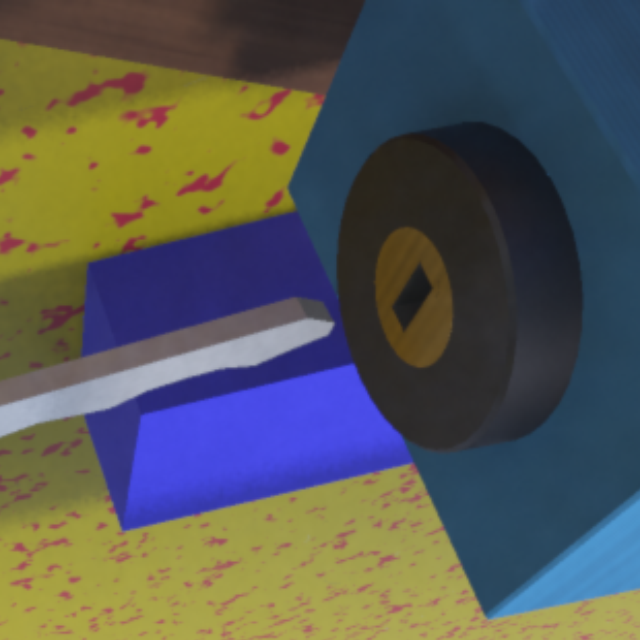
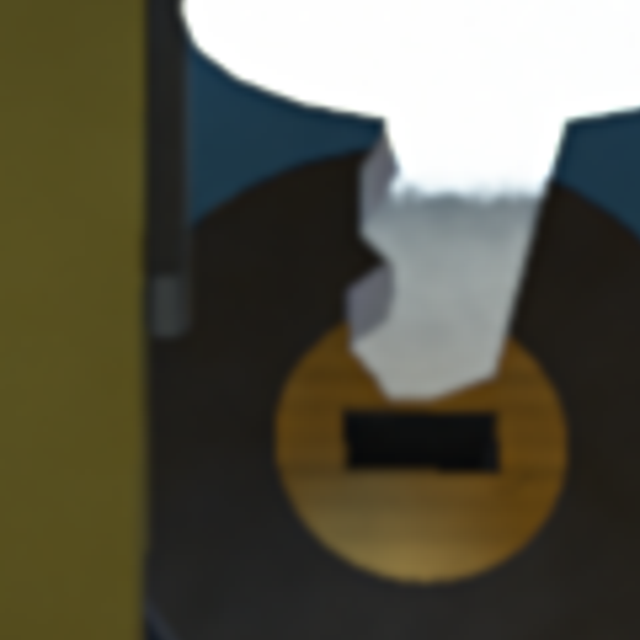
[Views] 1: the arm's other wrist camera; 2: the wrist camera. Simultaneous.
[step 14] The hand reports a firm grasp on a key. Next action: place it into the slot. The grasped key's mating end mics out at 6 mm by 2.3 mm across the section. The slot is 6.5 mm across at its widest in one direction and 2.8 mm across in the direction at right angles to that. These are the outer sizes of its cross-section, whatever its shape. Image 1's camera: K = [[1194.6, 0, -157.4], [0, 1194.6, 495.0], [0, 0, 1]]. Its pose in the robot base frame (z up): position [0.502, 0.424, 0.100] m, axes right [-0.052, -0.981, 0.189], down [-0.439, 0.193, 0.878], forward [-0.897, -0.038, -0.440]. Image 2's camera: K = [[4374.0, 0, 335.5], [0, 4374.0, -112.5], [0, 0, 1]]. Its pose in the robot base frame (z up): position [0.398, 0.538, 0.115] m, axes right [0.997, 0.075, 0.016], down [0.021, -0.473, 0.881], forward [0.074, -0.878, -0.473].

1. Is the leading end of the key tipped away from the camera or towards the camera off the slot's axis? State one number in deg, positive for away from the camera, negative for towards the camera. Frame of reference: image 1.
1
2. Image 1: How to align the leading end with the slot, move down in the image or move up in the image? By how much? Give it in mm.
0 mm
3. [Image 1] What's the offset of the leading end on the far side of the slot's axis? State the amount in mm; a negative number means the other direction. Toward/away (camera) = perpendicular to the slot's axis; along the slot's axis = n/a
1
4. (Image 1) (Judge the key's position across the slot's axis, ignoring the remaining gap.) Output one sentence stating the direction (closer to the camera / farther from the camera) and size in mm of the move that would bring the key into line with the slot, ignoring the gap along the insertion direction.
Move it 1 mm closer to the camera.
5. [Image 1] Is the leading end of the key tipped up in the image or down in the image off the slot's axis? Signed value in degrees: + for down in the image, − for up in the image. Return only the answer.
-5
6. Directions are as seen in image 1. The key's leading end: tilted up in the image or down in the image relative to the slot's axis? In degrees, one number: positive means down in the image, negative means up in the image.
-5
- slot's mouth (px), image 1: x=412, y=297
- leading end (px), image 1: x=325, y=318
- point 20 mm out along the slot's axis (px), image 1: x=185, y=341
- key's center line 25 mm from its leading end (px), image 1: x=49, y=397
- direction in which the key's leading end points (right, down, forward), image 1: [0.96, -0.28, 0.05]
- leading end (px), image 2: x=411, y=368
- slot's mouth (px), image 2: x=421, y=441
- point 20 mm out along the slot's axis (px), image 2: x=471, y=247
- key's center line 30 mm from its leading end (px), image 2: x=466, y=100
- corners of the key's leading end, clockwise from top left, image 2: x=388, y=340, x=433, y=341, x=434, y=396, x=388, y=396
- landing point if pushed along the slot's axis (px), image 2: x=395, y=434
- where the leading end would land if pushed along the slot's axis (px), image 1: x=406, y=302
